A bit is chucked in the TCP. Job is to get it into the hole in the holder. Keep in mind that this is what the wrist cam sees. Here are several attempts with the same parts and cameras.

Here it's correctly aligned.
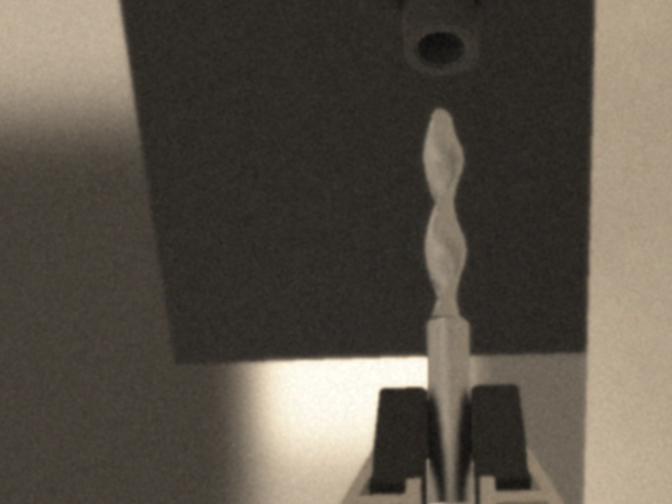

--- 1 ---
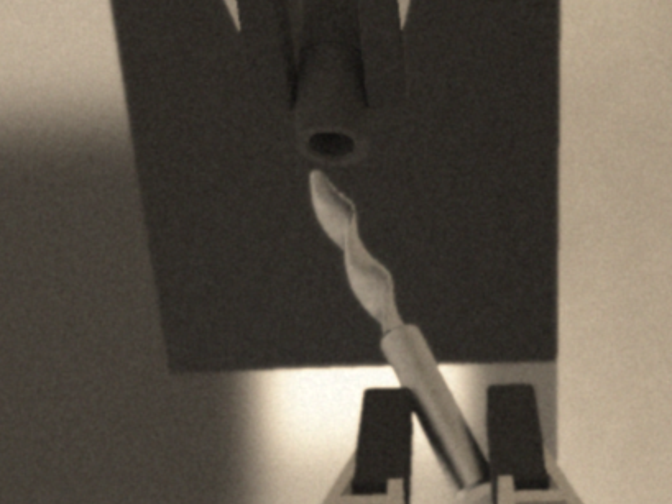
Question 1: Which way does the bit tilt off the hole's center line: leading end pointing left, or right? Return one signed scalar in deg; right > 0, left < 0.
-21

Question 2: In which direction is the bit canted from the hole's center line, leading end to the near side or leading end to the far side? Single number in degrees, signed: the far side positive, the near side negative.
18

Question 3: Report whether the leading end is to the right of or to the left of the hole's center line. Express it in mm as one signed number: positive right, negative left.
-2

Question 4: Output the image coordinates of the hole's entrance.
(332, 146)

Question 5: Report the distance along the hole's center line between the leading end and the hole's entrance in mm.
9 mm

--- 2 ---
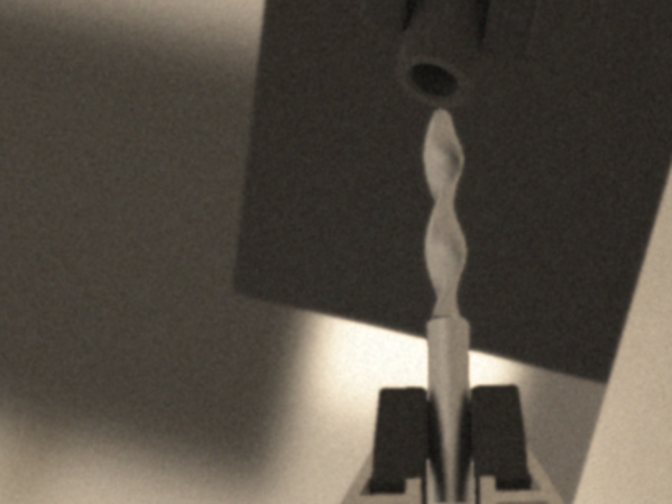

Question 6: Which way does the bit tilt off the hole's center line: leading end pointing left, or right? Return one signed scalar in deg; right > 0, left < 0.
-16

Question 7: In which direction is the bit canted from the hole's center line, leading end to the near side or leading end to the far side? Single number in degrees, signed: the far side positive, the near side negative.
4

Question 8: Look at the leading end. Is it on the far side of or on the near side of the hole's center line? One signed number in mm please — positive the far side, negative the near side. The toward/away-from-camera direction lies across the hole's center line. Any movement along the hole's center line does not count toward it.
3

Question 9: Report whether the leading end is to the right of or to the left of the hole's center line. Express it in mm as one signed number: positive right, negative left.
4

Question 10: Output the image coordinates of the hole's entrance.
(433, 83)

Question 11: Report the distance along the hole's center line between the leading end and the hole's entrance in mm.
6 mm

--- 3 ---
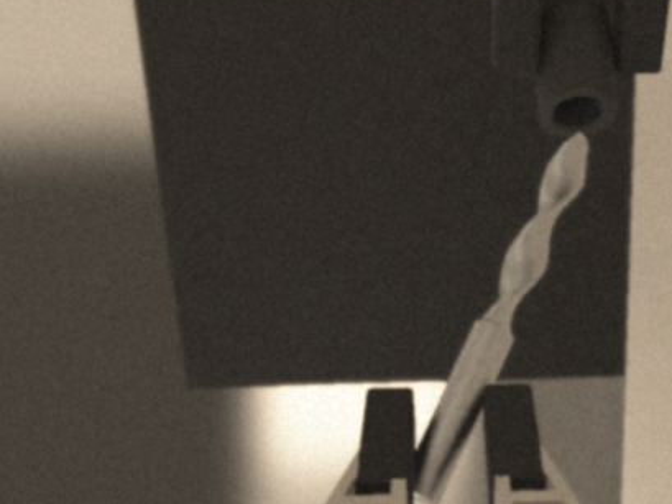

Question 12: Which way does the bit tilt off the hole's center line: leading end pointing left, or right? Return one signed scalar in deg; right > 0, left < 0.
25

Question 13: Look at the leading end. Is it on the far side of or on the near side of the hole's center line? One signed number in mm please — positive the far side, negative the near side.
2

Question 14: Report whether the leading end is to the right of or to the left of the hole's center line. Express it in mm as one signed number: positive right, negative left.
0

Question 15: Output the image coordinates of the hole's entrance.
(578, 114)

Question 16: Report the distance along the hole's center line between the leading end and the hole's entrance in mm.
6 mm

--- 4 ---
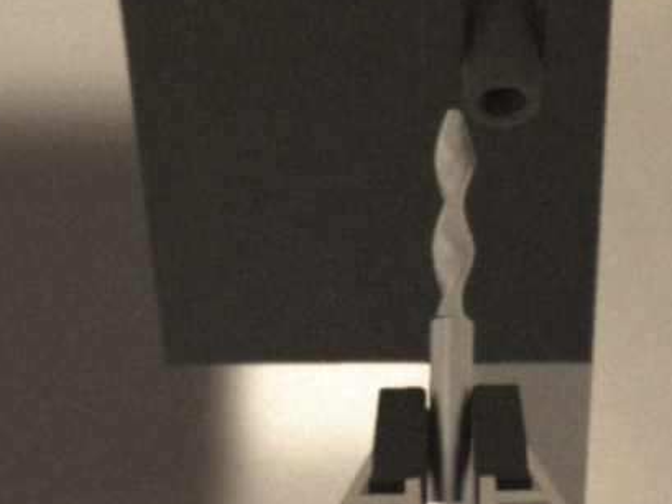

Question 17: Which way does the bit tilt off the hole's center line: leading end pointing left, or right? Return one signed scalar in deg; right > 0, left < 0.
1

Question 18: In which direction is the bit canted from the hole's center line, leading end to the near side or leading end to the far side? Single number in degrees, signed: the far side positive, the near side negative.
0

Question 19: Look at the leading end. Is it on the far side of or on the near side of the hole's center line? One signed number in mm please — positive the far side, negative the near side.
-1

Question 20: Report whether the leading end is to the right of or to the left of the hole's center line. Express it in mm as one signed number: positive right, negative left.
-10

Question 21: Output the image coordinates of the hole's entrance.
(502, 104)

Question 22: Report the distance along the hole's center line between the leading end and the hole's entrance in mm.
5 mm

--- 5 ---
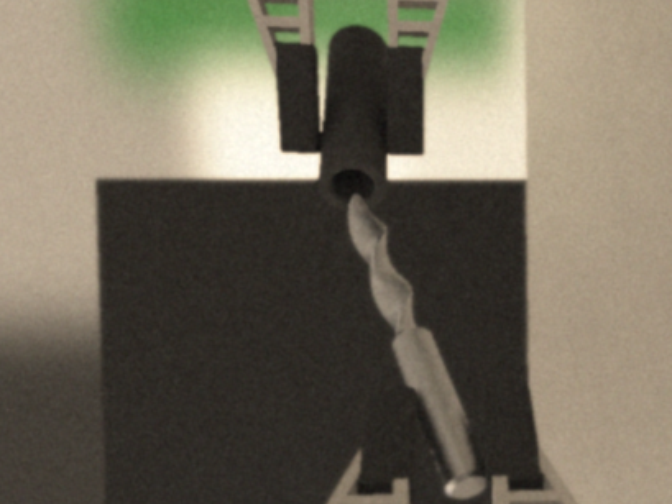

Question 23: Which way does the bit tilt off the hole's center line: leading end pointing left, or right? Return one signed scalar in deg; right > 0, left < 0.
-15

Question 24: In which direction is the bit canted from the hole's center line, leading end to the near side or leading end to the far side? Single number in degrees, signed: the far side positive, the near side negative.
11

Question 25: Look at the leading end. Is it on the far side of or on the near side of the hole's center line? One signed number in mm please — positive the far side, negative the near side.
1

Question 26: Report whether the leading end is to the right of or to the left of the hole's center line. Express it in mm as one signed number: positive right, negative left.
2

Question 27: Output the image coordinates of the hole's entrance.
(352, 187)

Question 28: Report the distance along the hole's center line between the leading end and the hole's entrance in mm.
6 mm

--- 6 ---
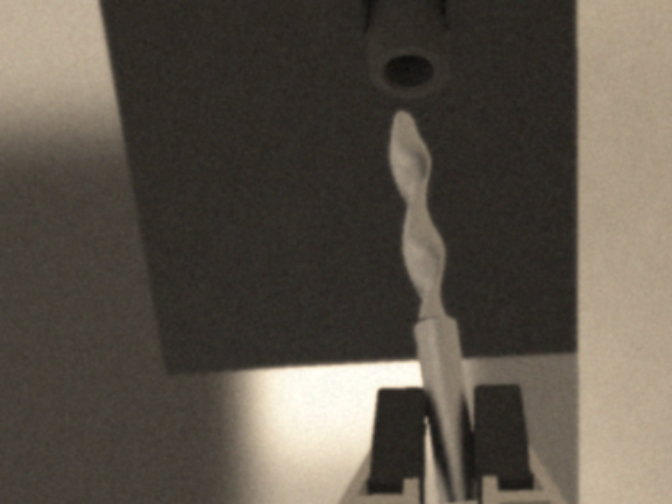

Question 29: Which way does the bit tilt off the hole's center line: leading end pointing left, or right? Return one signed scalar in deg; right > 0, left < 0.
-6

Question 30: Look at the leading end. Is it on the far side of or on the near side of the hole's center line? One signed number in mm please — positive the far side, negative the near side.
4

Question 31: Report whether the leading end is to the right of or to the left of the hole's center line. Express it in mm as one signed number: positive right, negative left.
-1

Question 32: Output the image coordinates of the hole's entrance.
(409, 74)

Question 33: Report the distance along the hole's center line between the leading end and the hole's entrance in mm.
9 mm

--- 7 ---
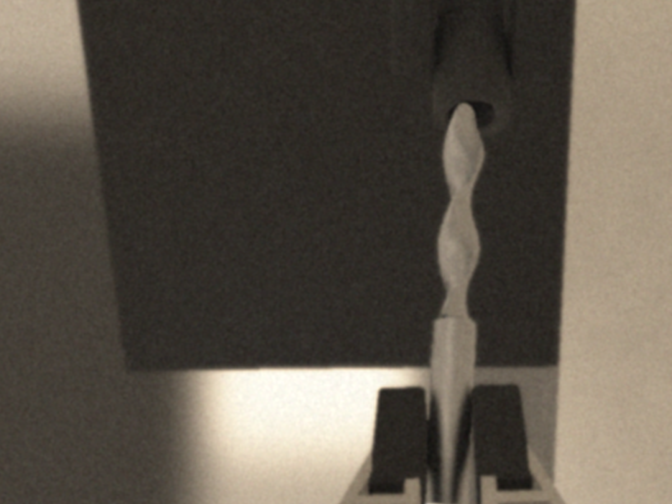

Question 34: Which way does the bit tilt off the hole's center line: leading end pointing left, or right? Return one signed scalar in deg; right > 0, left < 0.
4

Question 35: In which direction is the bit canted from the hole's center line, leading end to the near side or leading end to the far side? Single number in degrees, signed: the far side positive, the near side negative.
-2

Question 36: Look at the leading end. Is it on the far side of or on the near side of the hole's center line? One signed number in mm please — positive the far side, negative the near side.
-6

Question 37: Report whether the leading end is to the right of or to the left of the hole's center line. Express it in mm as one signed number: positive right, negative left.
-1

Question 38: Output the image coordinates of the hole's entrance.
(472, 117)

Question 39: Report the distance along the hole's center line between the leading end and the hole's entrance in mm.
4 mm
